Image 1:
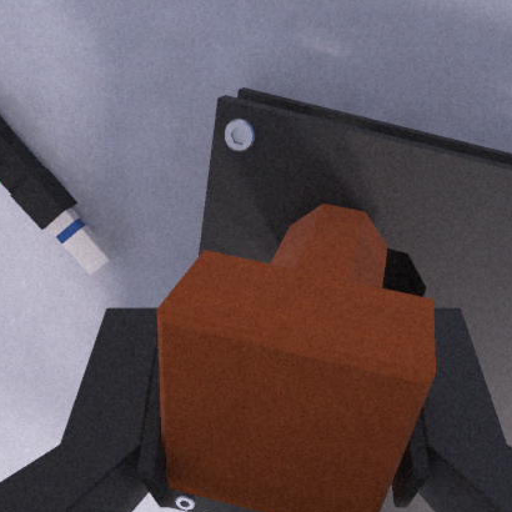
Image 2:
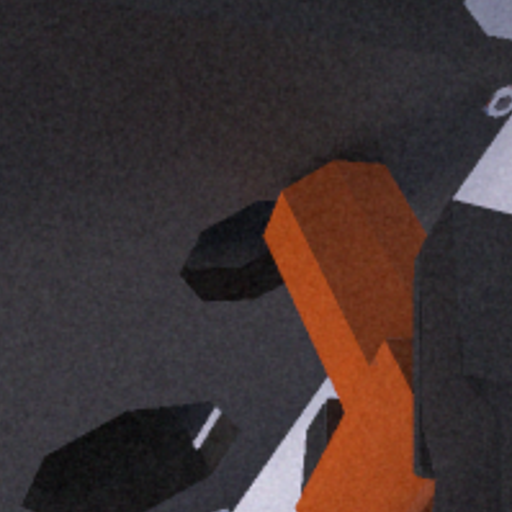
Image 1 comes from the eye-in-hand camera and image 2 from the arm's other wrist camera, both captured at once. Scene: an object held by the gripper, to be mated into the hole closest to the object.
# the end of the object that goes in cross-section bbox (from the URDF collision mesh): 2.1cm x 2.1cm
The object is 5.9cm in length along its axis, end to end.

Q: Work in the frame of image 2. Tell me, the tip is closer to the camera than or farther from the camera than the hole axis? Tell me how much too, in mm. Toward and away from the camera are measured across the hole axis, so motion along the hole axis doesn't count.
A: 2 mm closer
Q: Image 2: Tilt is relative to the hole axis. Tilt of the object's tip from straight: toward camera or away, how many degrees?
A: Away, 8°
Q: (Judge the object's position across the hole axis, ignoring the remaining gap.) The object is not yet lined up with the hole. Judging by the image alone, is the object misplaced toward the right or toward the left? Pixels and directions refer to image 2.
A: Toward the right
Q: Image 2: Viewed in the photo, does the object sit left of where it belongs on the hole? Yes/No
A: No
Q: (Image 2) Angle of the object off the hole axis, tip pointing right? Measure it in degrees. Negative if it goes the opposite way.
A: 1
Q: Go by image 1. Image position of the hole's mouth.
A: (371,294)
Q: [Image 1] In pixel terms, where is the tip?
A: (335,252)
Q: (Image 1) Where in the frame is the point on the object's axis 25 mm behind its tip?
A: (316,311)
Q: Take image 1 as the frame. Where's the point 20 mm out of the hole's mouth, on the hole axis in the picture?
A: (374,337)
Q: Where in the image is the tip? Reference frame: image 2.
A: (332,212)
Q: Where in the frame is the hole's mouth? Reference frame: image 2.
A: (256,252)
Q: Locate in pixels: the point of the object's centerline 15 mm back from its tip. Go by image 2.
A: (369,280)
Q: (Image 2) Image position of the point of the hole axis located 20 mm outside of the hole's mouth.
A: (307,354)
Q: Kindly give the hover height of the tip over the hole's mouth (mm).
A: 1
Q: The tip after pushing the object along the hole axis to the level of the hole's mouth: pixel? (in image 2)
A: (329,205)
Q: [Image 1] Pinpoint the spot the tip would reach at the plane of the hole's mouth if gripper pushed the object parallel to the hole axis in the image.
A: (335,250)
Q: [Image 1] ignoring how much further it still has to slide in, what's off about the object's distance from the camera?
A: it's too close
